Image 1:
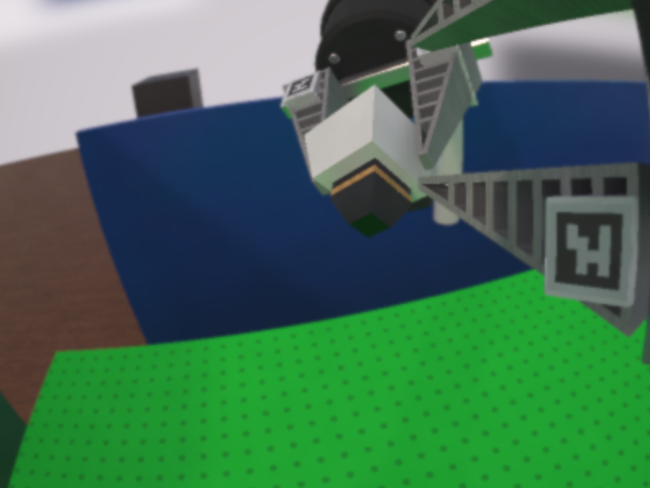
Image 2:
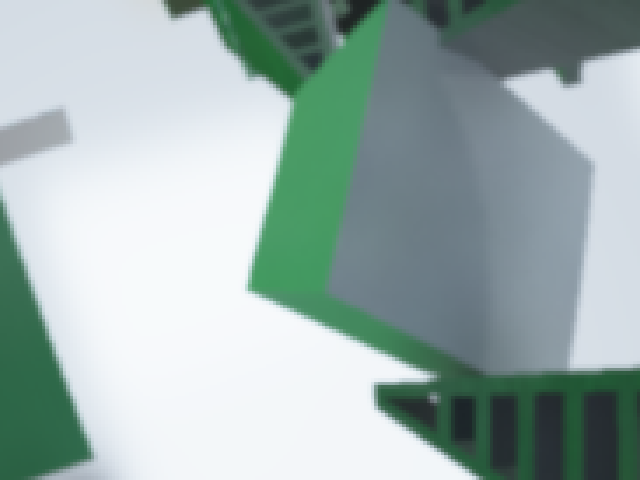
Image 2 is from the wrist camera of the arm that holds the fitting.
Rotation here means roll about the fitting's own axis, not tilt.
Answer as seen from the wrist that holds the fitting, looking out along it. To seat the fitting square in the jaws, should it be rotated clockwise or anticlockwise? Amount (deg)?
18° anticlockwise
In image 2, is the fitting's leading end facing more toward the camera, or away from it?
away
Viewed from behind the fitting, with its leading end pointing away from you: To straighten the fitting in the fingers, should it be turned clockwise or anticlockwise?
anticlockwise
